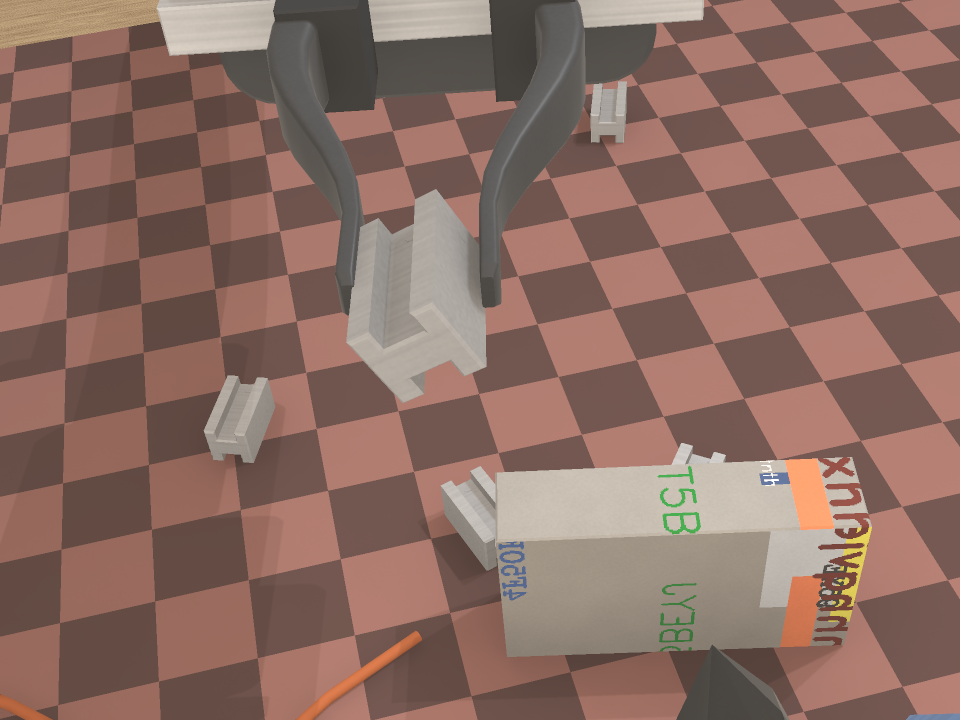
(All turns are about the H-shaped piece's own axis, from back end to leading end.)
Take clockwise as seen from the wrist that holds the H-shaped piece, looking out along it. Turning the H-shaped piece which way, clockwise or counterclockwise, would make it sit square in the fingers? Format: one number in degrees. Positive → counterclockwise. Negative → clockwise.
27
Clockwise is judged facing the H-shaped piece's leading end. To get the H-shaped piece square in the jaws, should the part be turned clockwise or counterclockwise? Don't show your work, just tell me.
clockwise
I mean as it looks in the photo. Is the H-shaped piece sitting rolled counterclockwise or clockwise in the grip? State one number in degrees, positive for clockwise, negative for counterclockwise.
-27
